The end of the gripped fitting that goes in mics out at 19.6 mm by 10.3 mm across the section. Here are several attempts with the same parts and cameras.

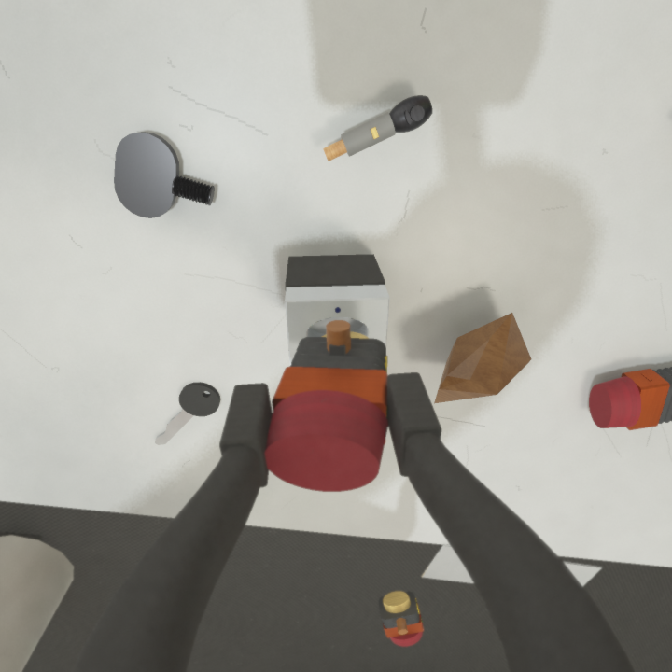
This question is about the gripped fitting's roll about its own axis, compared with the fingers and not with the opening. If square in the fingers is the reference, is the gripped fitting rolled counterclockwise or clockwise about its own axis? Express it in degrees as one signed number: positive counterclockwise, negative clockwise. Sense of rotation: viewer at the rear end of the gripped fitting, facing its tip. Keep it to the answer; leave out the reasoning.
0

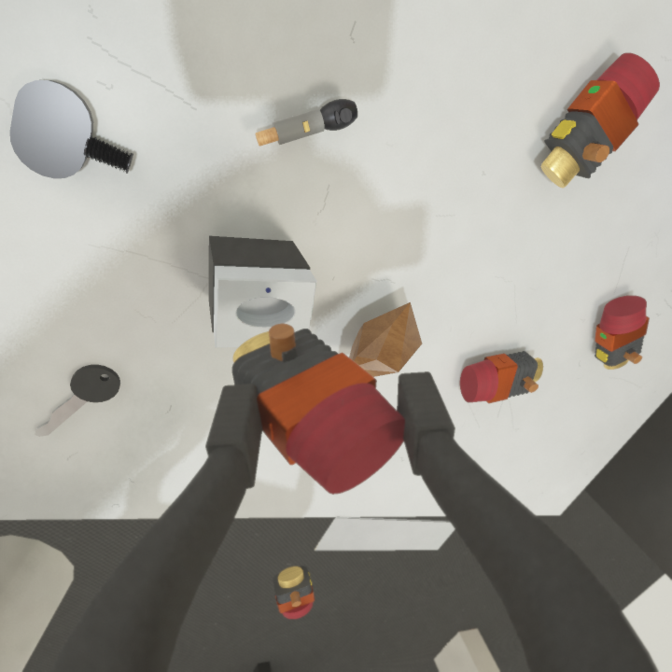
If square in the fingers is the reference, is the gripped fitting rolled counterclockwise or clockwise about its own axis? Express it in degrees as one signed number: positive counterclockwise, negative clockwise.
-3
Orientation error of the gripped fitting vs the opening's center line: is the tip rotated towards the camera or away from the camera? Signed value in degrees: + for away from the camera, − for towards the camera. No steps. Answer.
-8

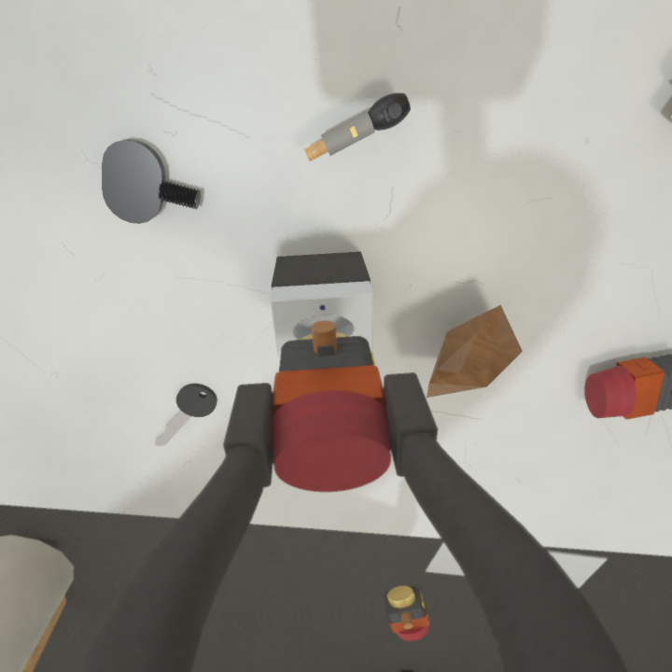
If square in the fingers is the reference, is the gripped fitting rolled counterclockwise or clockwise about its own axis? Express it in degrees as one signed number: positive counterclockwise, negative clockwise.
0
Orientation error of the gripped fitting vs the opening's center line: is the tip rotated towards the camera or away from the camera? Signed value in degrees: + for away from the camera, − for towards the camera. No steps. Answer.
0

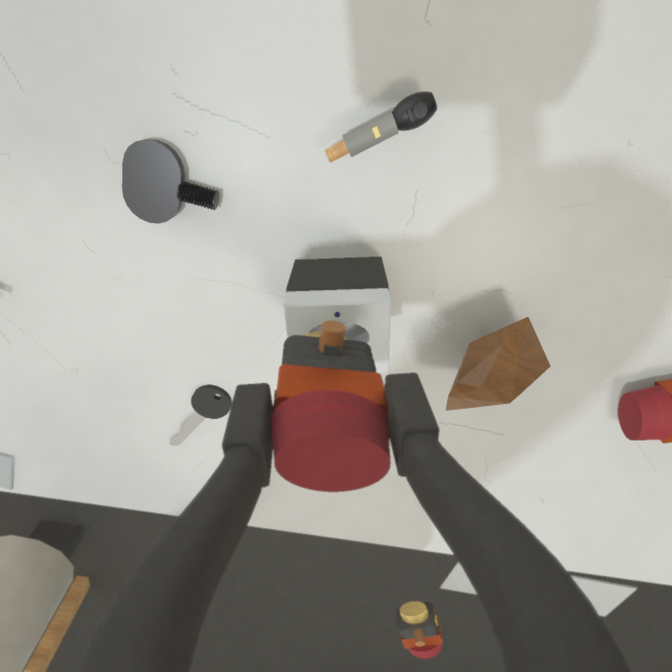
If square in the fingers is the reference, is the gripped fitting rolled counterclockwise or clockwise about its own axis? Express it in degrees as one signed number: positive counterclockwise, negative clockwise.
-11
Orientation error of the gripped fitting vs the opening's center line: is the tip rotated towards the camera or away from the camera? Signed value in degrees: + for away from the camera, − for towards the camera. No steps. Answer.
0

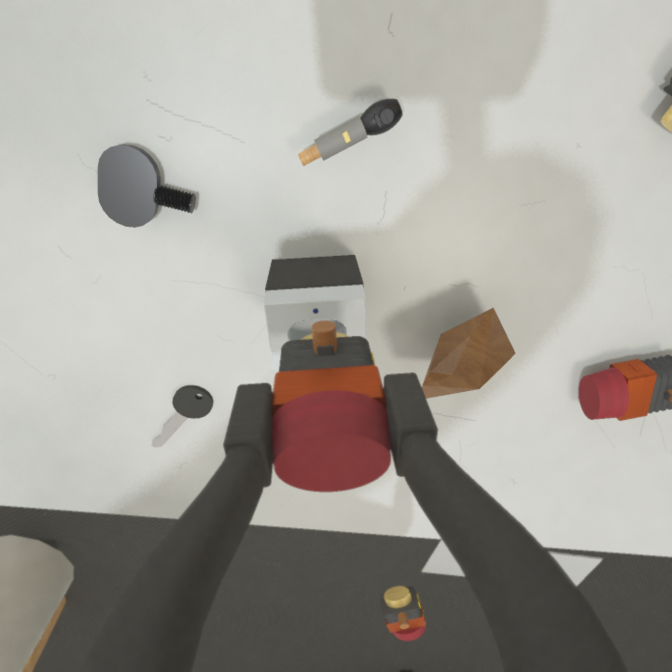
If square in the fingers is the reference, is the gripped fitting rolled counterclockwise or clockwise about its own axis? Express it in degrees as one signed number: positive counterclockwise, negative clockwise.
0
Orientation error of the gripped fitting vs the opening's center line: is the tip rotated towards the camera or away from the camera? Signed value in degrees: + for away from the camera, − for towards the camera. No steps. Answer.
0

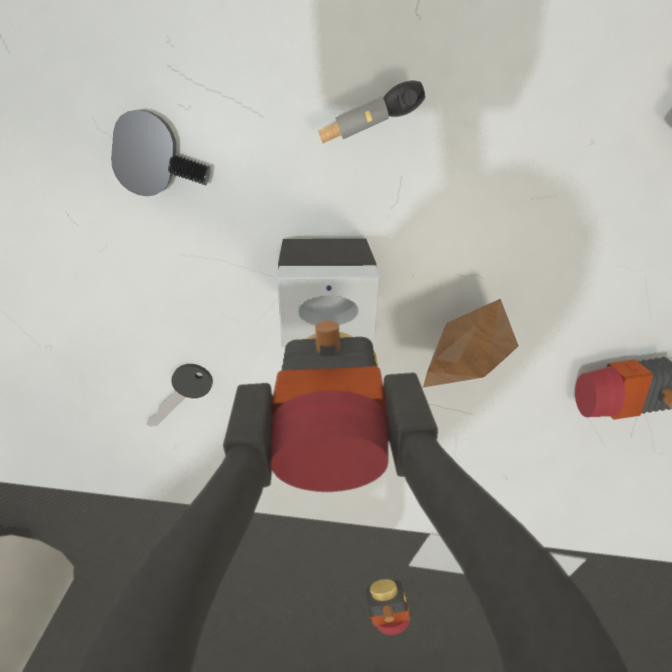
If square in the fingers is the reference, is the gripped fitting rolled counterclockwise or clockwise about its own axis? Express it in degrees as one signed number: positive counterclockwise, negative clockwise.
0

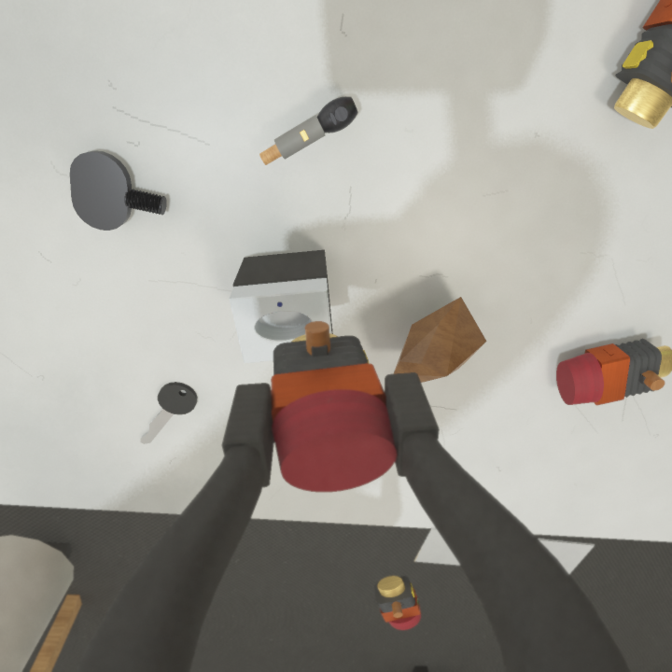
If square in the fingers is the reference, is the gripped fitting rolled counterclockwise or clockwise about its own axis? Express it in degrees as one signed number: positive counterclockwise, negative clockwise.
0
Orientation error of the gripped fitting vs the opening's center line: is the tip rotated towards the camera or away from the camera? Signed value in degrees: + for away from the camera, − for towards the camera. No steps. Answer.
1

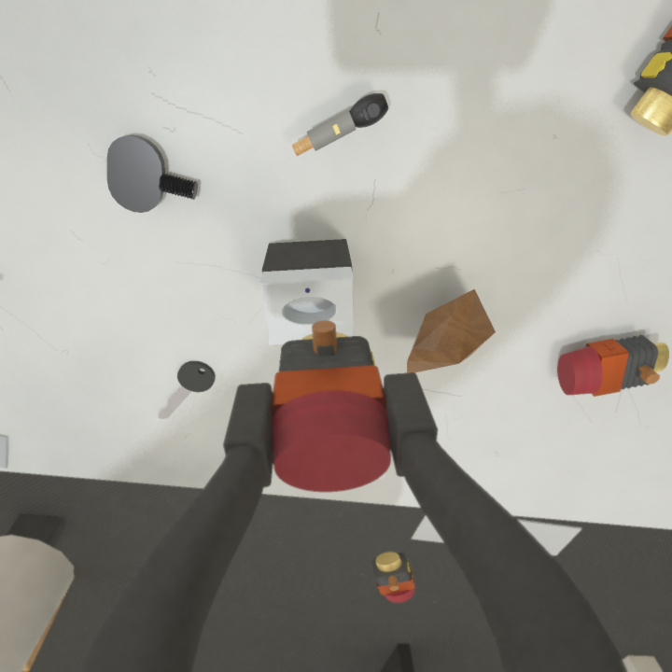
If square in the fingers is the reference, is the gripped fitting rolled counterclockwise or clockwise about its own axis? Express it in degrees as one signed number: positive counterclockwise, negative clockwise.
0
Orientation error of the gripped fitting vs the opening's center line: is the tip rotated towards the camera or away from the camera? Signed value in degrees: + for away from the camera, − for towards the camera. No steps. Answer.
2
